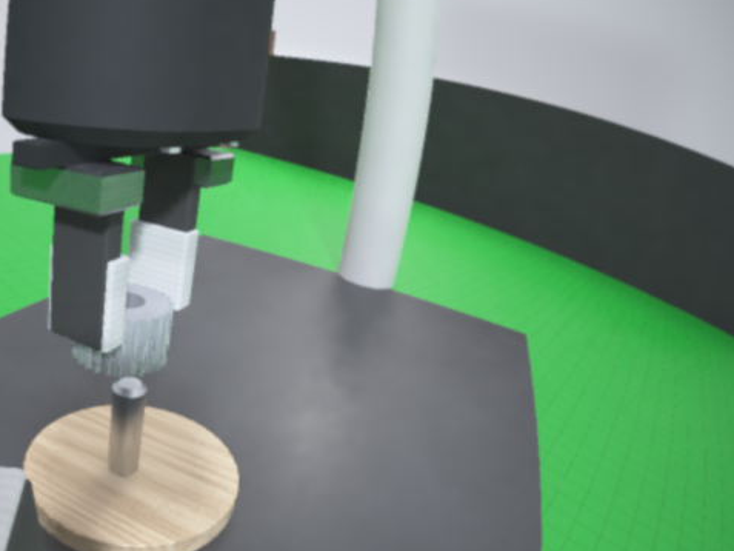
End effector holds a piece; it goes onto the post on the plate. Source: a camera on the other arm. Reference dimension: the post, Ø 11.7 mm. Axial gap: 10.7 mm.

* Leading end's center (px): (119, 353)
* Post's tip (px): (130, 383)
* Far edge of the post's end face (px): (130, 377)
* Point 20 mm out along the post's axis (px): (134, 330)
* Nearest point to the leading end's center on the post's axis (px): (132, 355)
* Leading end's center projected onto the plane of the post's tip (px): (117, 380)
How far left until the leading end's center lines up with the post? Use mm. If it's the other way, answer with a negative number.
-4.2
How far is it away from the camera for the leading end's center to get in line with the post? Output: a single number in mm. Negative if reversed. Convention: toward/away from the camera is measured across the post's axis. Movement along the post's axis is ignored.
-0.8
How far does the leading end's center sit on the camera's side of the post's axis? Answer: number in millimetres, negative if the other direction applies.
-0.8
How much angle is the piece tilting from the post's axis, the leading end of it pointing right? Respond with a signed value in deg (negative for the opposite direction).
0
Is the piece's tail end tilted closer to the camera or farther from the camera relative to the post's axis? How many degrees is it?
0°
